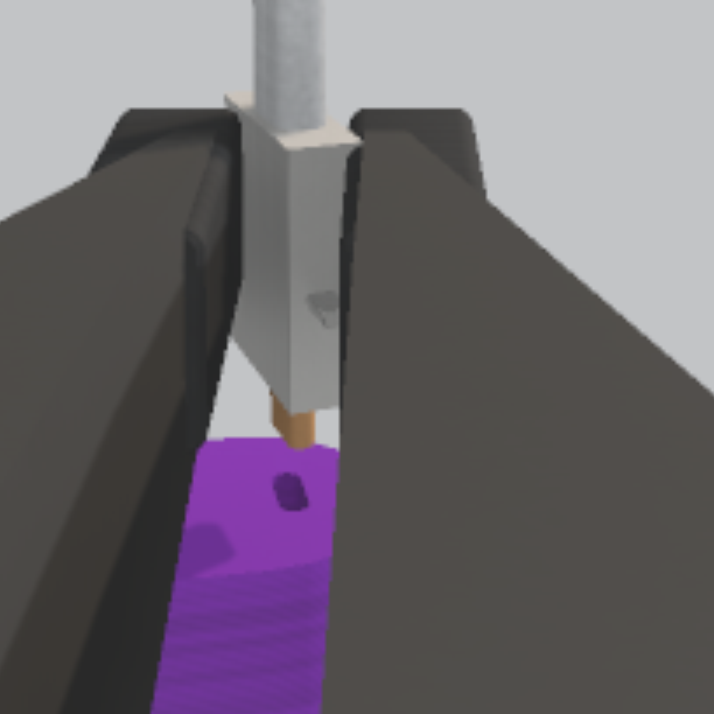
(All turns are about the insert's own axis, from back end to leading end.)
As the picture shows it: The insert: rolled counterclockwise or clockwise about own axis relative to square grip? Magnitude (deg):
Counterclockwise, 20°
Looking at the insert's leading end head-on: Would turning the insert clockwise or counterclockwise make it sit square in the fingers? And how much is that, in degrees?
Counterclockwise, 20°
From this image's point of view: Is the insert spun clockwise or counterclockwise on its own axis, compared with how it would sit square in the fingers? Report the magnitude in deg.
Counterclockwise, 20°
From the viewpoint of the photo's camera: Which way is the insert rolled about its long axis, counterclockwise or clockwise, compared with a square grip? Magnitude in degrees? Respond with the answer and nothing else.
Counterclockwise, 20°
